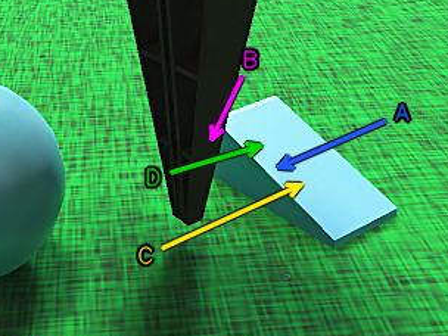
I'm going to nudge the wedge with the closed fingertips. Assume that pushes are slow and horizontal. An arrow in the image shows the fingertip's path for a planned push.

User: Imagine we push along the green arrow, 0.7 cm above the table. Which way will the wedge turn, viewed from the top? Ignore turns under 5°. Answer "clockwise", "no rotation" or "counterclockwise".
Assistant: clockwise

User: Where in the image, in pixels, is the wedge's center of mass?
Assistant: (285, 166)

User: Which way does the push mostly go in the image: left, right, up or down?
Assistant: right

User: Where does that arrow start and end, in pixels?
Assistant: From (171, 172) to (259, 146)
